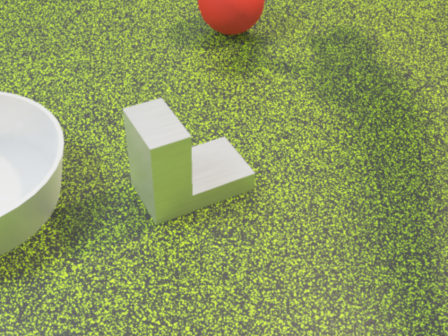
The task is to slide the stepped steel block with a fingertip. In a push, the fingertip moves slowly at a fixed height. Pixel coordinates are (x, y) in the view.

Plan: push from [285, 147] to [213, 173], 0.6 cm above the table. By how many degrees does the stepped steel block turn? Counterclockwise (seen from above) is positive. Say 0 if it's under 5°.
0
